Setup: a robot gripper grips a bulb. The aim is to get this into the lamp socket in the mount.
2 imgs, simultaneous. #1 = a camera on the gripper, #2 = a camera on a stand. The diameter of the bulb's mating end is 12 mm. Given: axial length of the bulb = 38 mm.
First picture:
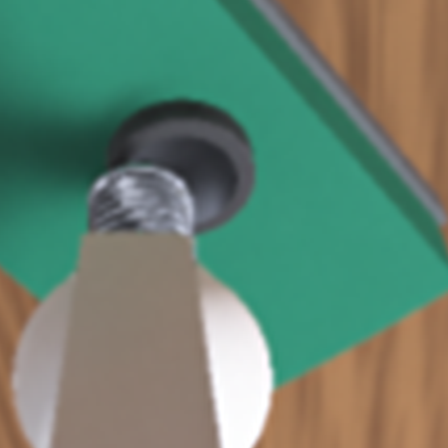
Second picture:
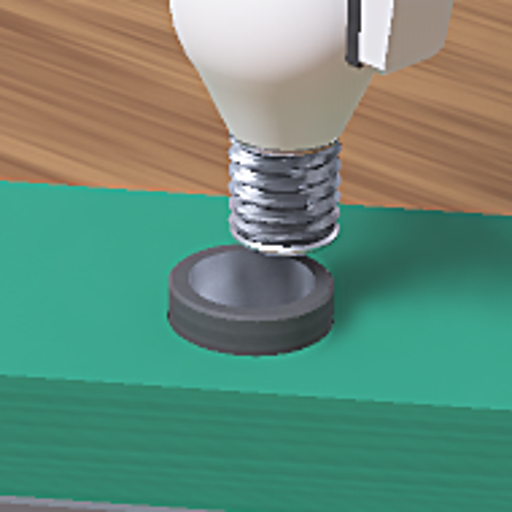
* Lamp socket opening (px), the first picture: (181, 182)
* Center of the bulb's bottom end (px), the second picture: (284, 233)
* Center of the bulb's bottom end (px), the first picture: (139, 202)
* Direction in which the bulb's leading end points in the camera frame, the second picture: [-0.03, 0.81, 0.58]

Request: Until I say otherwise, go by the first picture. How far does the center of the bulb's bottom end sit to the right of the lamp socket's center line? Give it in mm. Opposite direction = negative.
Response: -4.9

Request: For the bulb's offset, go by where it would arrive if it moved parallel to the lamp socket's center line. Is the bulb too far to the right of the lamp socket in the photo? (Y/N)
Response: N
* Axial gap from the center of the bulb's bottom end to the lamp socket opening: 3.7 mm
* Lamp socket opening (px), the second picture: (251, 279)
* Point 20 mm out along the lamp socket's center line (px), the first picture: (189, 301)
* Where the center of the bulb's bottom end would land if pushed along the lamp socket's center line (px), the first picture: (139, 183)
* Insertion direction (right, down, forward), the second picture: [-0.04, 0.80, 0.60]
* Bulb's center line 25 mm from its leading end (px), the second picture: (287, 6)
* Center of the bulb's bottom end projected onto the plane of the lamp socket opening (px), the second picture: (283, 265)
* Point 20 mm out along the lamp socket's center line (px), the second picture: (256, 101)
